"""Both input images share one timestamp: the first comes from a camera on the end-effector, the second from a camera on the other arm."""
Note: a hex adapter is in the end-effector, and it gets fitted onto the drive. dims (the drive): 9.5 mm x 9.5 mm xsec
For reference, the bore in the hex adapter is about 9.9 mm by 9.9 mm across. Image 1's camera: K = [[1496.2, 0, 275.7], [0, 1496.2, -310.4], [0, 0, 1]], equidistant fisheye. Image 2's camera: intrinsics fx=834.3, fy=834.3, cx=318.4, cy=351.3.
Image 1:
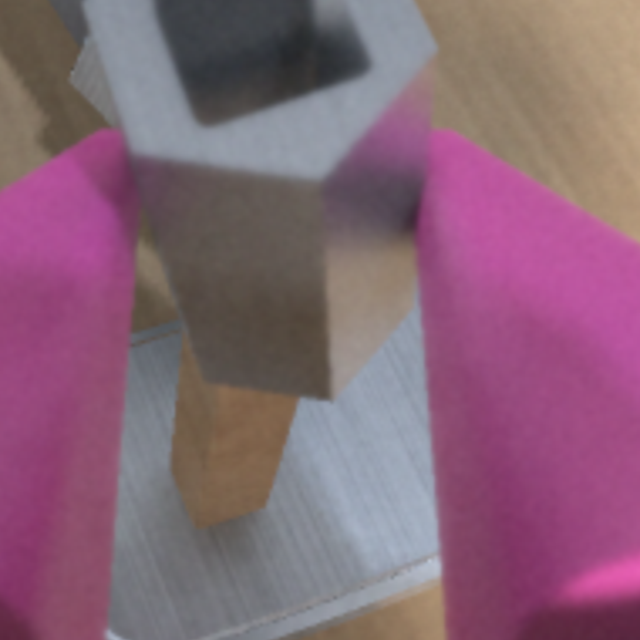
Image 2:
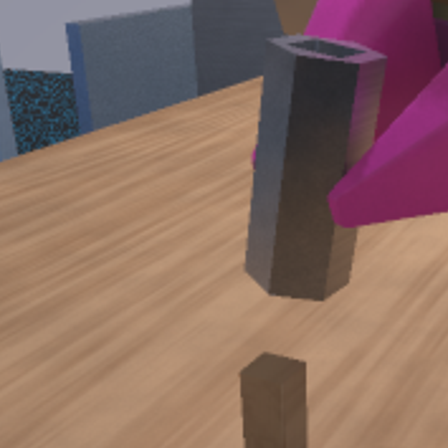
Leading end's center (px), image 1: (287, 292)
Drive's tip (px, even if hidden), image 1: (256, 291)
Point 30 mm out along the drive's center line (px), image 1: (289, 119)
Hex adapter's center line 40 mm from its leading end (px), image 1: (258, 37)
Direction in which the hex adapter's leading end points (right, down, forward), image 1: [0.05, 0.69, 0.73]
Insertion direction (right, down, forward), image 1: [-0.09, 0.74, 0.67]
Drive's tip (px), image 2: (273, 367)
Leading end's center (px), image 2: (296, 278)
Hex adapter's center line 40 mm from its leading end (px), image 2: (326, 55)
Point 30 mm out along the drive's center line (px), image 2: (266, 213)
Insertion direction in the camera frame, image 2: [0.01, 0.89, 0.46]
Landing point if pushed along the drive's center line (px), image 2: (298, 353)
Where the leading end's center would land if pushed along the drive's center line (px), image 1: (270, 365)

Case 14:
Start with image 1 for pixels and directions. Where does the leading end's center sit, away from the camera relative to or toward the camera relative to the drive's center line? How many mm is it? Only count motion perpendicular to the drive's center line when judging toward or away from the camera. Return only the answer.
Toward, 6.8 mm

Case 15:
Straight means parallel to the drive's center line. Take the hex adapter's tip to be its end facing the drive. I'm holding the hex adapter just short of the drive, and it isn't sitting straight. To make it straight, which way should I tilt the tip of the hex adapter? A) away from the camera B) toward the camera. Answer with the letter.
B

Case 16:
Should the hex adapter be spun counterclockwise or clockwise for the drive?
Counterclockwise

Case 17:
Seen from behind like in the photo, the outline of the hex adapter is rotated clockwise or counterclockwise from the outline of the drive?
clockwise

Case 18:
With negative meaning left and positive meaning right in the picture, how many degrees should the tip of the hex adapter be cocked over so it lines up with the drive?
-7°

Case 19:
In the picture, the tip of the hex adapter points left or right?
right

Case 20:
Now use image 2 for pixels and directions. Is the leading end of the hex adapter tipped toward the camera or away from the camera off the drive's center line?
Away

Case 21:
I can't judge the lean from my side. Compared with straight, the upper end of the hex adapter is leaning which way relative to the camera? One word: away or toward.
toward
